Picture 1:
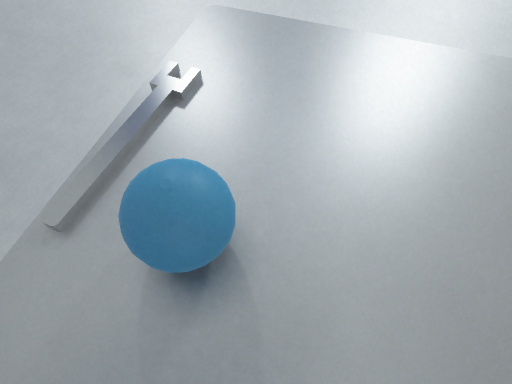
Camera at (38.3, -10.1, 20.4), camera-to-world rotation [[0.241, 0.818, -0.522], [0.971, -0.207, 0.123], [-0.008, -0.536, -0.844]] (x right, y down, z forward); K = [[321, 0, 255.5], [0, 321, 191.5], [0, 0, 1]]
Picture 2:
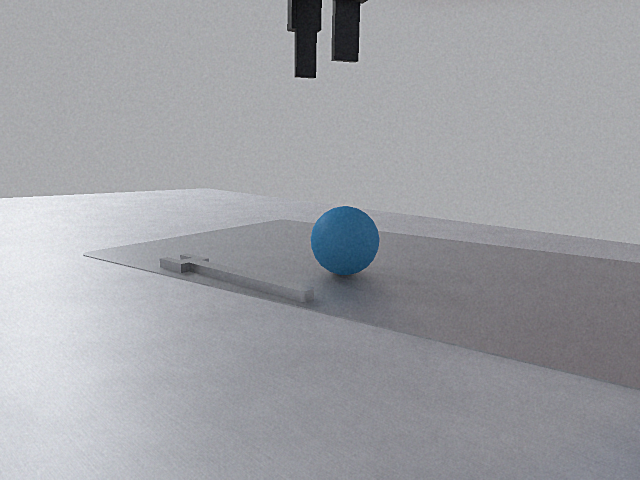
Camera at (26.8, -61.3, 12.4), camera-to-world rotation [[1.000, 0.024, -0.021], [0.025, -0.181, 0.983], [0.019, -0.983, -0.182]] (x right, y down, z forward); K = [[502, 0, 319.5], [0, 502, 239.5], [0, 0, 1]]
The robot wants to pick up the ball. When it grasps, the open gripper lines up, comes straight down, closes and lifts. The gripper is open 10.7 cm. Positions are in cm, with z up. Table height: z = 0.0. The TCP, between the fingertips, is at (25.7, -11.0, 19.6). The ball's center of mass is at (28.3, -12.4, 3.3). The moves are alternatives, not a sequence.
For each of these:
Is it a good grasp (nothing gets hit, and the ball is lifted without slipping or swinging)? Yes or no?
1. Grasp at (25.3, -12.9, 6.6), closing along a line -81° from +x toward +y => No
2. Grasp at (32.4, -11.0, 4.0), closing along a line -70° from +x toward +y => No
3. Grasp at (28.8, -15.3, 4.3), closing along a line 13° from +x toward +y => No
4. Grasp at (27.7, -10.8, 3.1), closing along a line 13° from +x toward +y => Yes
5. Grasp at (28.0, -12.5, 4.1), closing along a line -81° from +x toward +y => Yes
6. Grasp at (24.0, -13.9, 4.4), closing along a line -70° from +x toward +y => No
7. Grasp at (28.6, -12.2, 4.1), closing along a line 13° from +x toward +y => Yes
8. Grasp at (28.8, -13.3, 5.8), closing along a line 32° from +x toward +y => No
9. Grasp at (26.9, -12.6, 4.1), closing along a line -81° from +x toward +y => Yes
